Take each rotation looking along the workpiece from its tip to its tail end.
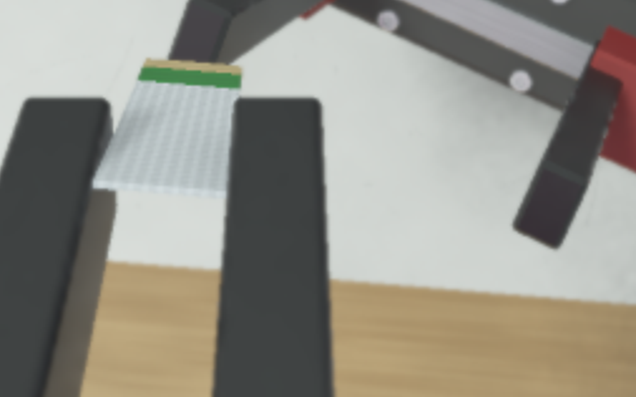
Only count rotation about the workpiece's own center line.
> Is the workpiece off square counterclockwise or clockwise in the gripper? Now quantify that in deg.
5.0° counterclockwise
